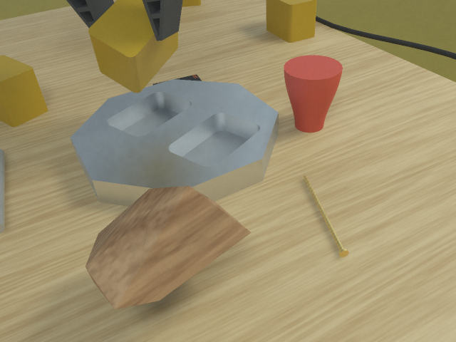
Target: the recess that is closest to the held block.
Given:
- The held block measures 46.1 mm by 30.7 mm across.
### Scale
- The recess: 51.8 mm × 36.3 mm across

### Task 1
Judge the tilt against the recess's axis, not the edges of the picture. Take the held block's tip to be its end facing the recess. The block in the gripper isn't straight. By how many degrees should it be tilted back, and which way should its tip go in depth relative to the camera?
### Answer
32°, tip toward the camera
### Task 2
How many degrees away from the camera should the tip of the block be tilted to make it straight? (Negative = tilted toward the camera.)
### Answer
-32°
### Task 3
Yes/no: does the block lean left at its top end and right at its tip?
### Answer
no
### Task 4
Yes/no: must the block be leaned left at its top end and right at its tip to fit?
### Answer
yes
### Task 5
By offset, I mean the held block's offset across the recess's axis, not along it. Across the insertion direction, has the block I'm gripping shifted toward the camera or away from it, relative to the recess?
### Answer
It has shifted away from the camera.
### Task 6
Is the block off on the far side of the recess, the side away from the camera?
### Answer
Yes
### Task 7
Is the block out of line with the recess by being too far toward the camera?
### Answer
No
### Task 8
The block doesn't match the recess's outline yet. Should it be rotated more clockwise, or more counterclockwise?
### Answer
It should be rotated more clockwise.
